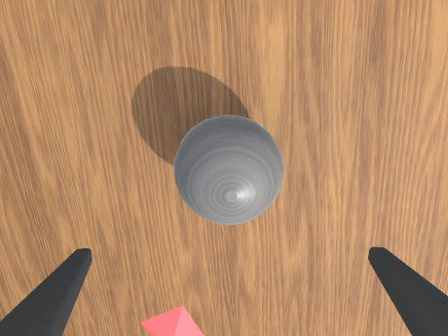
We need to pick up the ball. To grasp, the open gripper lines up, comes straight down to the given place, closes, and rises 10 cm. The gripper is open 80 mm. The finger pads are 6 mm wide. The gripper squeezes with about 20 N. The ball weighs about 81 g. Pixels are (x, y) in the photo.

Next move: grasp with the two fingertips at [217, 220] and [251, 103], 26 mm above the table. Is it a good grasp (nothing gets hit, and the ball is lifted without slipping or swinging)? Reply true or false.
true
